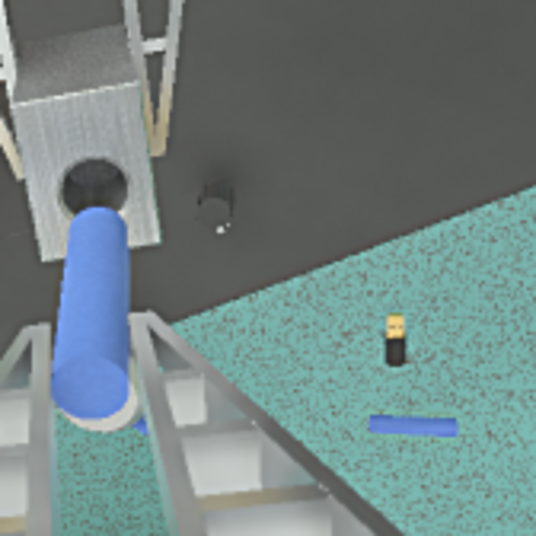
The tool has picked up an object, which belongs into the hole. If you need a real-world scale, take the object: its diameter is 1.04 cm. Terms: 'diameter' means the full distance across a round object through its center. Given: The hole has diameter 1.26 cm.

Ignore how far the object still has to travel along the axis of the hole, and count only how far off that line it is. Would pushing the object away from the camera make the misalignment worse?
Yes
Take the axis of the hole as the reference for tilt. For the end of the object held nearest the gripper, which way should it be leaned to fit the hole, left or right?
right
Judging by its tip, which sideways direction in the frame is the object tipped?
Right
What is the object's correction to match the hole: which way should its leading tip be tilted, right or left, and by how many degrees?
Left, 3 degrees
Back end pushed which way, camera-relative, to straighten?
Toward the camera.
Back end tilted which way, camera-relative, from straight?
Away from the camera.
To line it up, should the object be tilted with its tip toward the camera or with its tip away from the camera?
Tilt it 3° with its tip away from the camera.
